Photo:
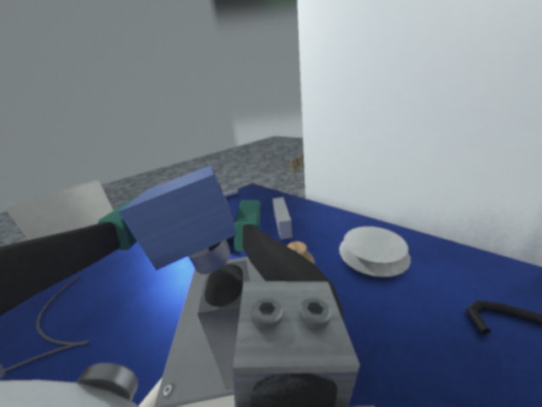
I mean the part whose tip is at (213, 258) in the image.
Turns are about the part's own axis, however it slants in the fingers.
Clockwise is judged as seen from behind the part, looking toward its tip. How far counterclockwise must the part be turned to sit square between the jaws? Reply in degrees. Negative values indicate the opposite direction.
-15.1
